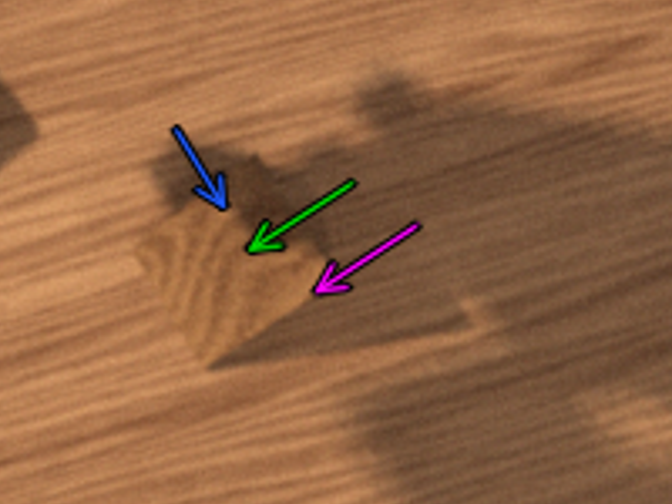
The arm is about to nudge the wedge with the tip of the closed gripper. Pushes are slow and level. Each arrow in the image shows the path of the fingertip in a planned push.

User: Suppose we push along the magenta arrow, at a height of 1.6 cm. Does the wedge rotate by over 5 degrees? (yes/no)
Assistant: yes
